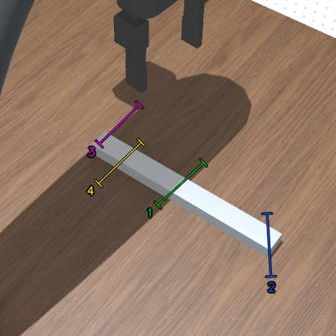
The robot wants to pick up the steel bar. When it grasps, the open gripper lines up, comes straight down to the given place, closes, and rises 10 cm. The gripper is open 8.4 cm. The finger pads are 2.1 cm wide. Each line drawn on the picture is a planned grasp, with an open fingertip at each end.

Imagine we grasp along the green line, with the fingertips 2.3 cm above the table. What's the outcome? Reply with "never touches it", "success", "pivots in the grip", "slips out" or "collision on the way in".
never touches it
